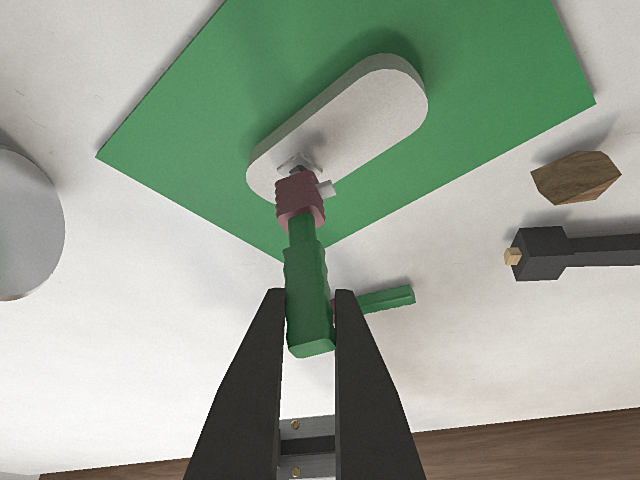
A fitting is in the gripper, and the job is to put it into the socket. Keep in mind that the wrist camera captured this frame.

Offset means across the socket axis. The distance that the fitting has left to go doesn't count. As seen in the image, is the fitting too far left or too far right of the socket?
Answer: Too far left
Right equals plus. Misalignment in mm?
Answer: -0.9 mm
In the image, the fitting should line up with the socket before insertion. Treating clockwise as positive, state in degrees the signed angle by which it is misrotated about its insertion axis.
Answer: +23°
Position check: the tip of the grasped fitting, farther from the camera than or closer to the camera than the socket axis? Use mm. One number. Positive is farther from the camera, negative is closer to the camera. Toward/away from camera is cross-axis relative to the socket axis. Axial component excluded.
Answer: 0.9
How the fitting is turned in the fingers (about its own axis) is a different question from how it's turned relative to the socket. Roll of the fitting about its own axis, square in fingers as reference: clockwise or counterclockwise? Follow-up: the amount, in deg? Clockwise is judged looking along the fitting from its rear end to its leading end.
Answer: 22° counterclockwise
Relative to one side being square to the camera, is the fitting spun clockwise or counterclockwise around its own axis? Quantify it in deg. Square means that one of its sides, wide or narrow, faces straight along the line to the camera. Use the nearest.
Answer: 19° counterclockwise
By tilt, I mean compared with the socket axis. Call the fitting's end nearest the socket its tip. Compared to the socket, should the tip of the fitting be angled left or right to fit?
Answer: Right.
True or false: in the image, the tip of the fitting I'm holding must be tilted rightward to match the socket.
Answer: True
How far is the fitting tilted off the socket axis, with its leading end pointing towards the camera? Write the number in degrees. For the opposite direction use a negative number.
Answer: -4
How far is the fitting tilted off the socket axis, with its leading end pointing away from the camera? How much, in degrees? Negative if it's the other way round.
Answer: 4
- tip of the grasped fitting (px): (297, 175)
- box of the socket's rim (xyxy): [287, 163, 311, 181]
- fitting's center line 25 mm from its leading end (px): (301, 225)
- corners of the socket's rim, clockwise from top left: (287, 172), (299, 163), (311, 173), (299, 181)
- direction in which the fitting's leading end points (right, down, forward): [-0.09, -0.75, 0.65]
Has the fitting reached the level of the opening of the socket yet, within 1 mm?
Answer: yes
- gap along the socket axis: 0.4 mm
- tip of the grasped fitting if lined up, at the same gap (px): (299, 173)
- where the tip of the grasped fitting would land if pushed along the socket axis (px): (297, 174)
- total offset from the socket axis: 1.3 mm
